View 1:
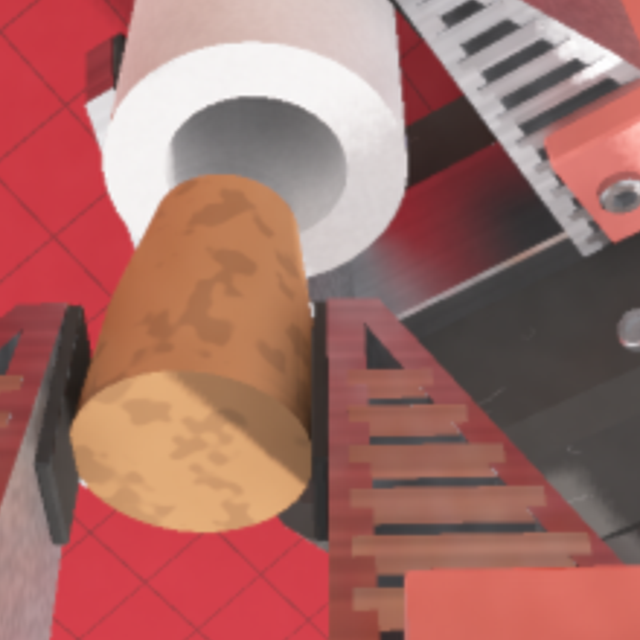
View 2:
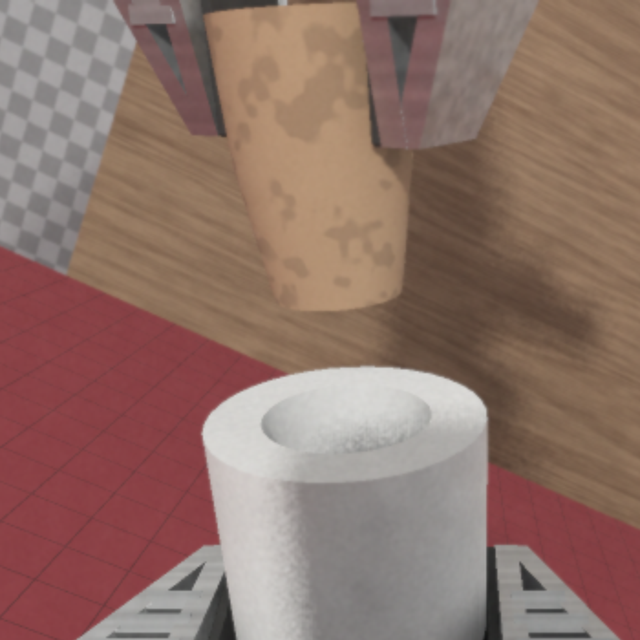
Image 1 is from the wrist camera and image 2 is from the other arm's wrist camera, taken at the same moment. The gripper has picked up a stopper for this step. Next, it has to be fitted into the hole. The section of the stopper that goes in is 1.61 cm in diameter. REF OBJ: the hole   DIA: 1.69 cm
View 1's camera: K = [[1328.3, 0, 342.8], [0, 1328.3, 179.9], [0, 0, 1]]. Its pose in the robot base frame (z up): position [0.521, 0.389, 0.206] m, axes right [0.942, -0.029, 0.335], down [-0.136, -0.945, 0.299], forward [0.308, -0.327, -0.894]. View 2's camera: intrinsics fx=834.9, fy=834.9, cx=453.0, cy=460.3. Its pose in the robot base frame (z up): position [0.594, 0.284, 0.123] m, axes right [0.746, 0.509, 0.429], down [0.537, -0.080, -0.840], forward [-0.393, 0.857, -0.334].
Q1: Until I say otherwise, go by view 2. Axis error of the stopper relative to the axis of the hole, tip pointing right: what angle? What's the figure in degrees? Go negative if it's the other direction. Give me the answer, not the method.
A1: +2
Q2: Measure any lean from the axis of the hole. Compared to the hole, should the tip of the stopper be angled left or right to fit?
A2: Left.
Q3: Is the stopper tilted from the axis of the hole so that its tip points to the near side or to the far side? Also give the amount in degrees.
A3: 2° to the near side
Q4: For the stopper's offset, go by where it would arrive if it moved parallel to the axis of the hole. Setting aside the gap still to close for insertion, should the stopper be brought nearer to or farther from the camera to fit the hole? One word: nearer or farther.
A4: nearer
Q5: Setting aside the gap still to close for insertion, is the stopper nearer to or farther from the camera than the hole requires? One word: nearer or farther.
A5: farther
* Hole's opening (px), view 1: (255, 171)
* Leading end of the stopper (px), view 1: (225, 231)
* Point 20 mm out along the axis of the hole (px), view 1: (246, 323)
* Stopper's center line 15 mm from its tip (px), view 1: (205, 361)
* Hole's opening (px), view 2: (347, 416)
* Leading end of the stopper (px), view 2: (339, 293)
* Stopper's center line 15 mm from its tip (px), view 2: (320, 127)
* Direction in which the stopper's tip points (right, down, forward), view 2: [0.05, 0.90, 0.43]
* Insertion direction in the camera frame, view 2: [0.02, 0.89, 0.45]
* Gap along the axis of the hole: 12 mm
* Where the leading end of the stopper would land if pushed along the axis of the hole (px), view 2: (347, 403)
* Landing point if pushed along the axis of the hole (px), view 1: (232, 149)
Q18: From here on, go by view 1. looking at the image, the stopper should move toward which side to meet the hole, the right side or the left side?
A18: the right side
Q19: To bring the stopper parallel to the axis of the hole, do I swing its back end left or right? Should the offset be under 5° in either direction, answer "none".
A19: none
